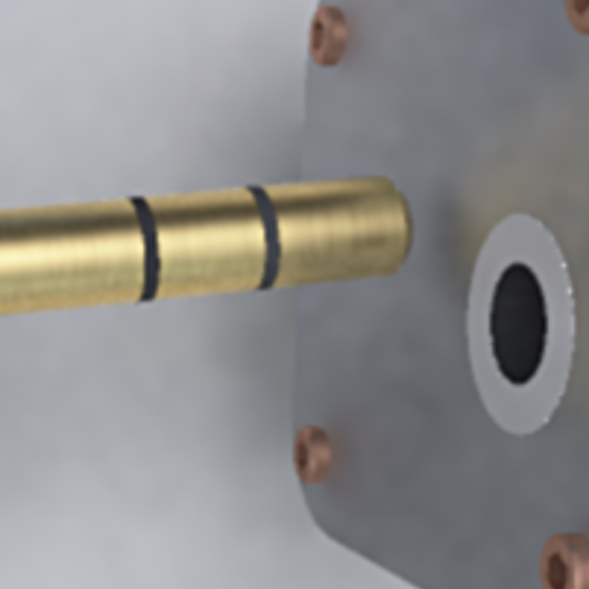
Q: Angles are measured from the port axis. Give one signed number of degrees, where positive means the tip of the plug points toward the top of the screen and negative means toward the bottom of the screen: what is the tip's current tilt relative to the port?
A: 6

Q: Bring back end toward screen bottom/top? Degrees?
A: Toward screen top, 6°

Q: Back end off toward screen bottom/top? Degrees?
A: Toward screen bottom, 6°

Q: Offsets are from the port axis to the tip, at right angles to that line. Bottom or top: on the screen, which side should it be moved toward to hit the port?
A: bottom

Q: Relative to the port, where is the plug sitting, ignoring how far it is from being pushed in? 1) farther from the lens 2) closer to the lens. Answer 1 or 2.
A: 1

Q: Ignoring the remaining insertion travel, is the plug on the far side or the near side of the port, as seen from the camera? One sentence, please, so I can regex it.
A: It is on the far side.
